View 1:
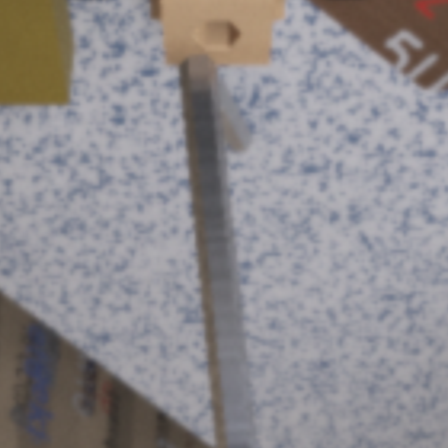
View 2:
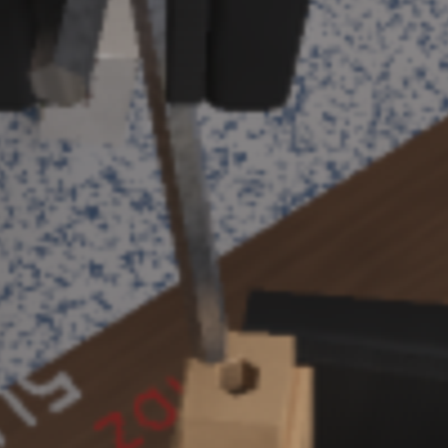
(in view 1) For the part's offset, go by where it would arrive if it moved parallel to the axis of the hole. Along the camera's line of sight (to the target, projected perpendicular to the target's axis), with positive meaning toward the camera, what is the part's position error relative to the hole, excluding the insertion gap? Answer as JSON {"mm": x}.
{"mm": -2.8}
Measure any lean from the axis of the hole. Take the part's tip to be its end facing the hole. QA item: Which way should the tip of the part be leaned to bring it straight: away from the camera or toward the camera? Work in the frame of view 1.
The tip should be leaned 2° away from the camera.
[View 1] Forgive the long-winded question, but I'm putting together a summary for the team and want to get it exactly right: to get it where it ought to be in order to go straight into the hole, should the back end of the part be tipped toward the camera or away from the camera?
Toward
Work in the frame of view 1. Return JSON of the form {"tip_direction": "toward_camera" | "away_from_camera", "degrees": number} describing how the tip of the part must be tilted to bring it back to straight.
{"tip_direction": "away_from_camera", "degrees": 2}
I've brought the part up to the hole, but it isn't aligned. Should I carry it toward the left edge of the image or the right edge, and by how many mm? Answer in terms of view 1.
The right edge, 1.9 mm
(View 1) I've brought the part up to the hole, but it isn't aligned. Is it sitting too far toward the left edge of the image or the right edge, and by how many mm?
The left edge, 1.9 mm
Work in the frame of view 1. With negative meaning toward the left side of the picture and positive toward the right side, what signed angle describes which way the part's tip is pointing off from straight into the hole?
-6°
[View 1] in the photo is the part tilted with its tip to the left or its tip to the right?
left
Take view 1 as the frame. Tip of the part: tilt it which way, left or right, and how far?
6° to the right
